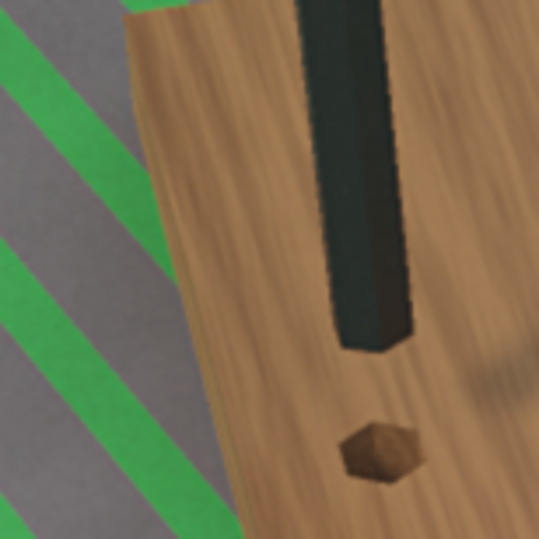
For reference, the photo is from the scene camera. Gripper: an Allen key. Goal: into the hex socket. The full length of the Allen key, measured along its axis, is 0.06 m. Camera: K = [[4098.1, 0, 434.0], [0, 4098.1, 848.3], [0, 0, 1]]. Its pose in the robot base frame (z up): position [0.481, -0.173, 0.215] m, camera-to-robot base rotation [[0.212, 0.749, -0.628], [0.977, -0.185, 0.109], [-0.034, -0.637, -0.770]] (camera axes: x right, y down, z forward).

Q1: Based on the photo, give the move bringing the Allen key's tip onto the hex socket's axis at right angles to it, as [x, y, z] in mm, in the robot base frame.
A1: [-0.2, 0.1, 0.0]
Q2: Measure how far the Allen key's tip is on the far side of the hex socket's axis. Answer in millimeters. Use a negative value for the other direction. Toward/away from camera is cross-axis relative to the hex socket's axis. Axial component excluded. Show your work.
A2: Bottom at x=374, y=333, hex socket at x=382, y=452
Gap along the axis ≈ 11.7 mm
Pushed straight in, it lands at x=381, y=455
Its miss has a component of 2.3 px closer to the camera
Scale that way ≈ 10.06 px/mm
Offset = 2.3 / 10.06 = 0.2 mm
=> -0.2
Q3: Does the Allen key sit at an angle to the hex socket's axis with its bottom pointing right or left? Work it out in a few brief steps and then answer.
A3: Bottom at x=374, y=333
20 mm back along its center line: x=346, y=79
If it were straight, that would be at x=360, y=105
The difference has a component of 12.3 px left
At about 15.46 px/mm, that's 12.3 / 15.46 = 0.8 mm
Its top leans asin(0.8 / 20) = 2° that way, so its bottom points right
=> Right
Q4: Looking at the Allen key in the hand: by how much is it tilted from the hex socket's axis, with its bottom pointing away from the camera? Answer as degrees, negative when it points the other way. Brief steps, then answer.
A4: If it were straight, the Allen key would be seen about 47° from end-on
It's seen about 55° from end-on
Its top leans 55 - 47 = 8° farther from the camera, so its bottom points closer to the camera
=> -8
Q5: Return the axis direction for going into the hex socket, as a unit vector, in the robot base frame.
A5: [0.00, 0.00, -1.00]
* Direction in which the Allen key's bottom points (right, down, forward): [0.08, 0.74, 0.67]
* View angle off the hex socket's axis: 45°
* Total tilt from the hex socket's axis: 9°
